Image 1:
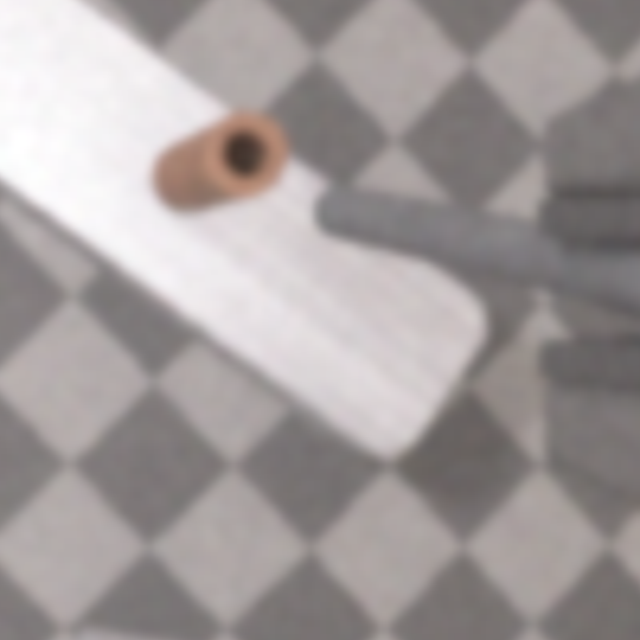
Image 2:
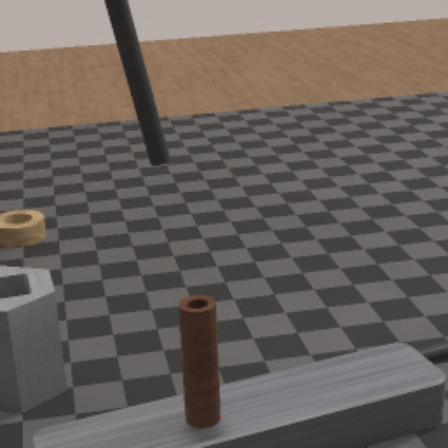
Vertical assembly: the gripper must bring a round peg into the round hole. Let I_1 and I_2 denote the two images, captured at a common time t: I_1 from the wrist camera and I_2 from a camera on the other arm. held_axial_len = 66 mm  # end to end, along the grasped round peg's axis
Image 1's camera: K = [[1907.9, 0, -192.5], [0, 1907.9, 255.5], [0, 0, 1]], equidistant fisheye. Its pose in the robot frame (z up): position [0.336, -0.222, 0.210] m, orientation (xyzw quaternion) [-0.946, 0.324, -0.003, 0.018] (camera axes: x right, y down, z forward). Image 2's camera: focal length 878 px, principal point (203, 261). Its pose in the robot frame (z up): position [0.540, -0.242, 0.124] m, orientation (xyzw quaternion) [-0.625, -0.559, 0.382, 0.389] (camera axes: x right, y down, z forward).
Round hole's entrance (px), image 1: (246, 154)
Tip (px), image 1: (337, 211)
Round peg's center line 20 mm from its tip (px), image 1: (456, 237)
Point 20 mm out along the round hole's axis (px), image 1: (300, 132)
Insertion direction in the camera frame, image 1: [0.01, 0.04, 1.00]
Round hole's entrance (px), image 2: (197, 303)
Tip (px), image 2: (160, 161)
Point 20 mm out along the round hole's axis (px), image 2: (192, 213)
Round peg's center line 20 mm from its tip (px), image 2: (133, 63)
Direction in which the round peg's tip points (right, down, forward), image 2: [0.23, 0.87, 0.43]
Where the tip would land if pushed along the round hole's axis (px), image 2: (169, 296)
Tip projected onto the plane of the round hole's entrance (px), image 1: (249, 230)
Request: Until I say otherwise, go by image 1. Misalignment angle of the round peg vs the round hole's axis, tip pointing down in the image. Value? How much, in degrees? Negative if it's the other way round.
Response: -8
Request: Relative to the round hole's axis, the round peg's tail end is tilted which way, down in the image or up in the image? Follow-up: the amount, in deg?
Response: 8° down
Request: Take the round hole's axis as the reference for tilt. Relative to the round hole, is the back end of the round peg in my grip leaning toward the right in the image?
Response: Yes
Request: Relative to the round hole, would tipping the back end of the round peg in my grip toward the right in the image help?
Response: No
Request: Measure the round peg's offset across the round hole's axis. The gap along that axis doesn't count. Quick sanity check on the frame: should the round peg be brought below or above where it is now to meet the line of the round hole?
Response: Above
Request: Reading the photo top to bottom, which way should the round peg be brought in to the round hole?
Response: Toward the top
